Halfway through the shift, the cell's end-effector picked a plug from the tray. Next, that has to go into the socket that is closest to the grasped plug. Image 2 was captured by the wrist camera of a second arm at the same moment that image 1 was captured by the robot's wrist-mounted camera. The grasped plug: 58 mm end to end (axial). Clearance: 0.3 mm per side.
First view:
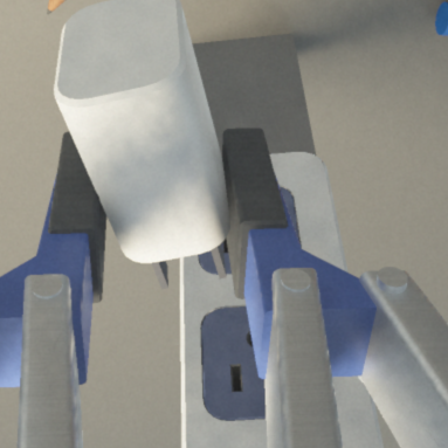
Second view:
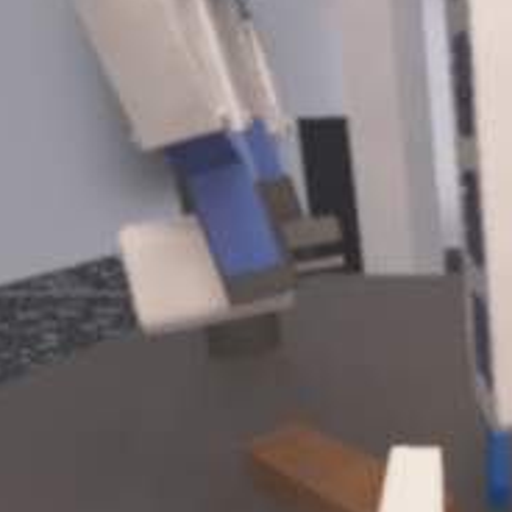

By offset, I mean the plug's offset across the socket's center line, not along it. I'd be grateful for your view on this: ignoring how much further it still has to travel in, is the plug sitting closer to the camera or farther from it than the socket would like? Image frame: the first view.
farther

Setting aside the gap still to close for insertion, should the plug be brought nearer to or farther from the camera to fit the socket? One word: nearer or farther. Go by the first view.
nearer

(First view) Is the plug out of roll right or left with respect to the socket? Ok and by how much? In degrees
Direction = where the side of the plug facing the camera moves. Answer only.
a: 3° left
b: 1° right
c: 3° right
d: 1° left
c

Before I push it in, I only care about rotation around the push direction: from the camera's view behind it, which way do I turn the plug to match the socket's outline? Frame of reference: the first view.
Clockwise

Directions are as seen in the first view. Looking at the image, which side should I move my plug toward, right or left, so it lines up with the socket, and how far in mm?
Right, 12.7 mm

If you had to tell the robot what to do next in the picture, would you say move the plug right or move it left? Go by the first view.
I'd say move it right.

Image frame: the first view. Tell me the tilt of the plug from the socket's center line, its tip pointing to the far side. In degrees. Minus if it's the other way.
-4
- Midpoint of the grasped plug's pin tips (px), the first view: [192, 255]
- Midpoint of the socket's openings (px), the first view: [259, 358]
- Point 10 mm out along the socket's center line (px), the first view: [257, 338]
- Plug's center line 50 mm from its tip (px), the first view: [131, 77]
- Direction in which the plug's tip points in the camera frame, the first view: [0.23, 0.72, 0.65]
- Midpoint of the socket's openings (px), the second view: [472, 217]
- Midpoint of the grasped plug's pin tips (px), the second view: [340, 243]
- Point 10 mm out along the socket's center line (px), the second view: [443, 220]
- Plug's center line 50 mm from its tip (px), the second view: [167, 275]
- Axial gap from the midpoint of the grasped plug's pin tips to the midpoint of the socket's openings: 44.5 mm
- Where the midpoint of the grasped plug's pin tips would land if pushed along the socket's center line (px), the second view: [480, 229]
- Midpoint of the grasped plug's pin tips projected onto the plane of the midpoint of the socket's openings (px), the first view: [210, 354]
